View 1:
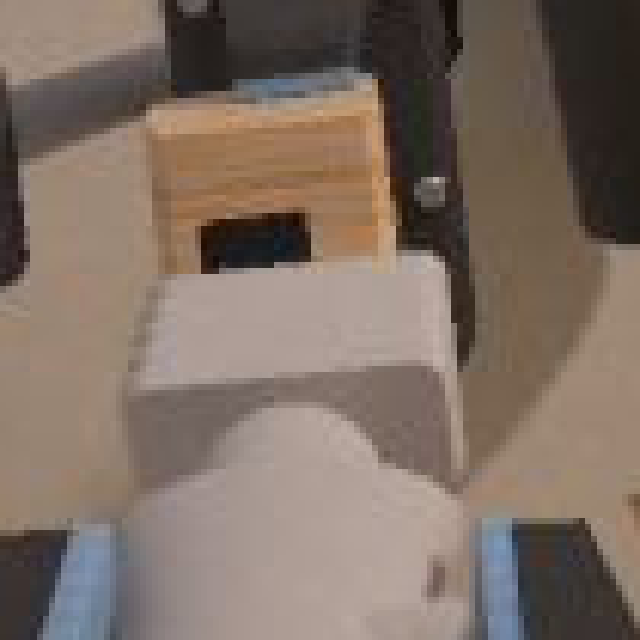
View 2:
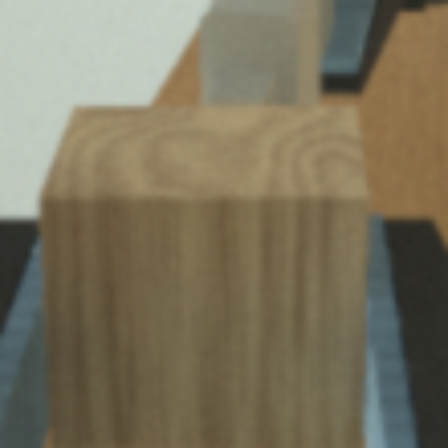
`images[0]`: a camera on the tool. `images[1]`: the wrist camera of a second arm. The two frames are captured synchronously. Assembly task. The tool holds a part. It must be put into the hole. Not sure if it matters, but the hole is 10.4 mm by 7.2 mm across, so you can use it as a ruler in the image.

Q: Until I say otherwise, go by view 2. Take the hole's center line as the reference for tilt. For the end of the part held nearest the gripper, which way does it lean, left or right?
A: right

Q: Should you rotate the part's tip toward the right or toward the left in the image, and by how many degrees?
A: Toward the right, 11°

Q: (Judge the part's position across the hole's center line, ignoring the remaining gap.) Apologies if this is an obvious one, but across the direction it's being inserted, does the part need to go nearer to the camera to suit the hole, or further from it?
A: nearer

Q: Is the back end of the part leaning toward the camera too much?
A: Yes

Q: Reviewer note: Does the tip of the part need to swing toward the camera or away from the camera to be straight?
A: The tip needs to swing 4° toward the camera.
